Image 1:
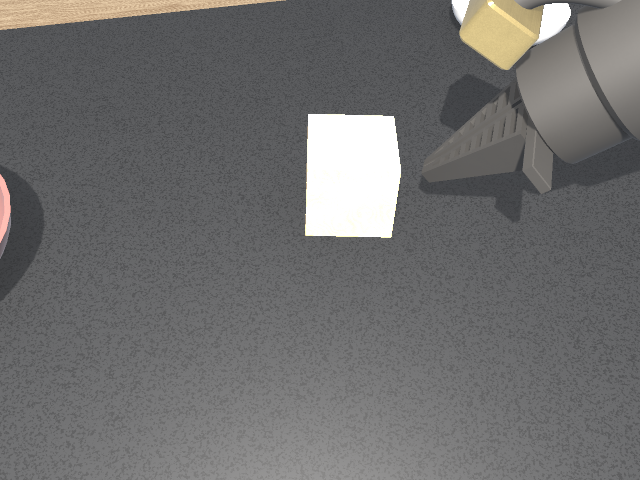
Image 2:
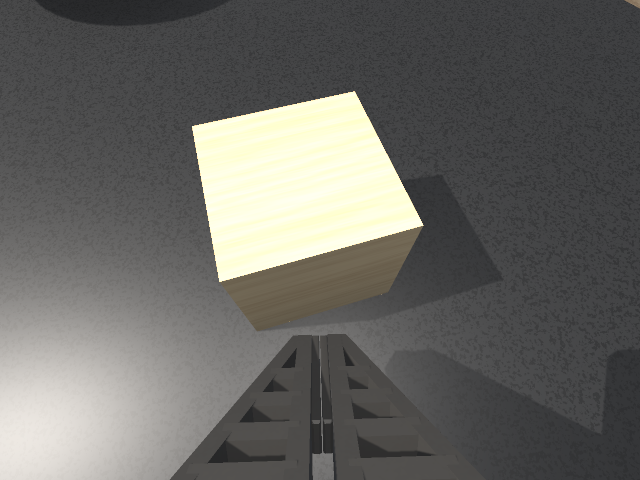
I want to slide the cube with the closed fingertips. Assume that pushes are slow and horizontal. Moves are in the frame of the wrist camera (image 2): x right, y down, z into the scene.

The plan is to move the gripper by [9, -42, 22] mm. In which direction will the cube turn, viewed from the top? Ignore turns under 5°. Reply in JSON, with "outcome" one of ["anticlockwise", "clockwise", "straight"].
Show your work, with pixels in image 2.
The push goes from [319, 347] to [349, 193].
In image 2, it goes mostly up.
The center of mass is at [302, 219]. Projected to the push's height, it's at [300, 201].
The push's line passes right of the center of mass.
Pushing up, right of the center of mass, turns it counterclockwise.
Answer: {"outcome": "anticlockwise"}
